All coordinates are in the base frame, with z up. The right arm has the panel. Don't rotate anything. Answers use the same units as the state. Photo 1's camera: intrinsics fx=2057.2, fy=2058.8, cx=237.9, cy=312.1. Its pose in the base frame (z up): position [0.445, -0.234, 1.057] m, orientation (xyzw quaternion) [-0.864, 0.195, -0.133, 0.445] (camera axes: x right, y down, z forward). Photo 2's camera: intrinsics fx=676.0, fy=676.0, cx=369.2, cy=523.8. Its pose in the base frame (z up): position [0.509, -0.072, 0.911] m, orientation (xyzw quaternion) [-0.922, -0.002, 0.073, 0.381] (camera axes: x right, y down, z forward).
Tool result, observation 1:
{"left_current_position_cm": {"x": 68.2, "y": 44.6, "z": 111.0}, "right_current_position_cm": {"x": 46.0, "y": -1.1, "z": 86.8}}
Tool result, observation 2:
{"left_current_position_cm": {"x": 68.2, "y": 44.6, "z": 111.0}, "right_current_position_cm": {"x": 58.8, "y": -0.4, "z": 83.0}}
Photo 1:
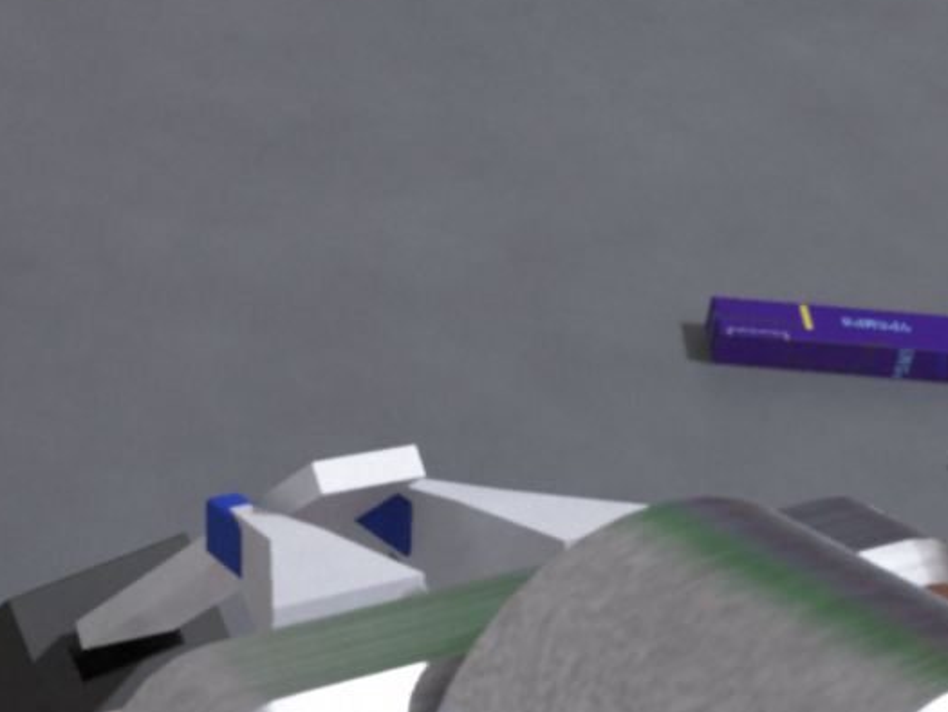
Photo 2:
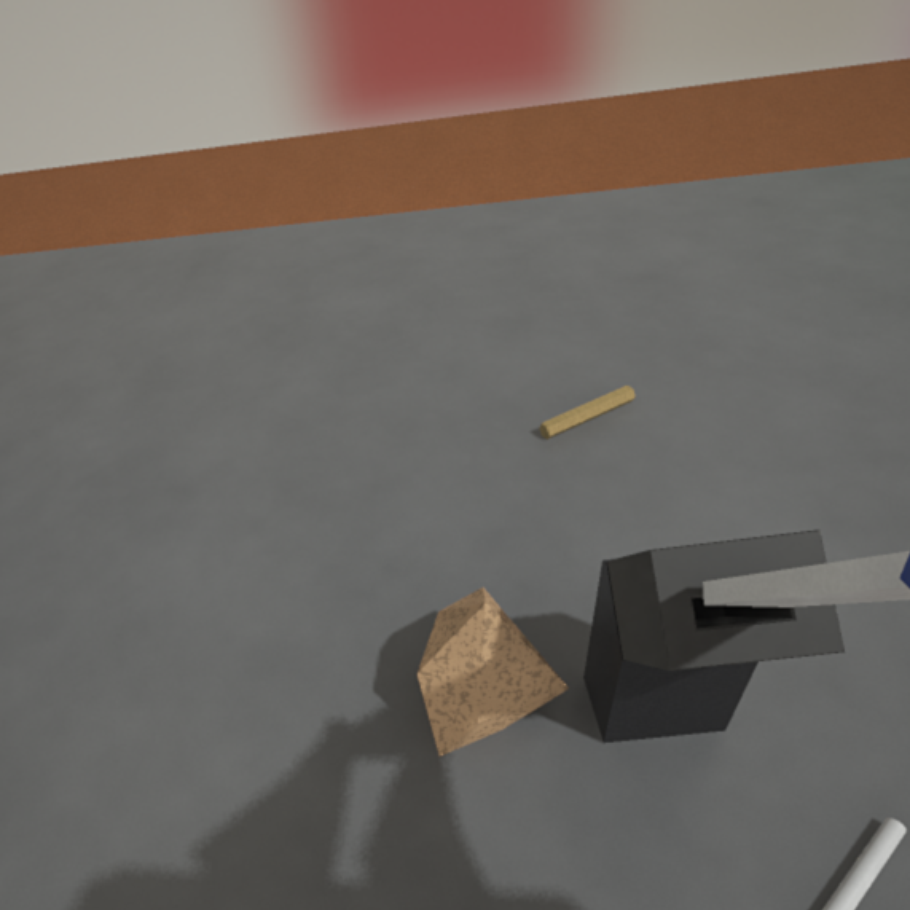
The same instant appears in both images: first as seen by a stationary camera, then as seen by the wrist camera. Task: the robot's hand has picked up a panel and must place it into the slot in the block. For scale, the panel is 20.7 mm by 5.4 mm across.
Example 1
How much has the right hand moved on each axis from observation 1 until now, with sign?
{"x": 12.8, "y": 0.7, "z": -3.8}
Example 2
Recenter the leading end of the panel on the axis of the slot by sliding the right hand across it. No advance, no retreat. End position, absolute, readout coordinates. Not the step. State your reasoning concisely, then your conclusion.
Now at {"x": 58.8, "y": -0.4, "z": 83.0}
Move by {"x": 0.0, "y": -0.3, "z": -0.2}
x: 58.8 + 0.0 = 58.8
y: -0.4 - 0.3 = -0.7
z: 83.0 - 0.2 = 82.8
Answer: {"x": 58.8, "y": -0.7, "z": 82.8}
